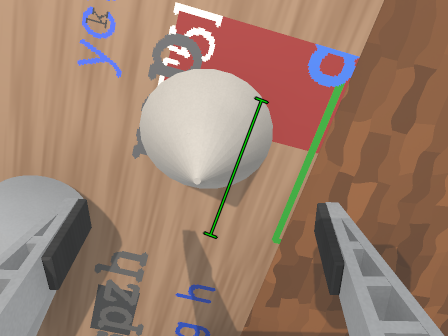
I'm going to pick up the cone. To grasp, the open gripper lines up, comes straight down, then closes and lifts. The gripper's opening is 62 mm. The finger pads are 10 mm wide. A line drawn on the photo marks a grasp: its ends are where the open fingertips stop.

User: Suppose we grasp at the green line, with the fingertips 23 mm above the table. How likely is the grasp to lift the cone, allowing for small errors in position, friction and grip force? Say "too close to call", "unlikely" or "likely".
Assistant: unlikely
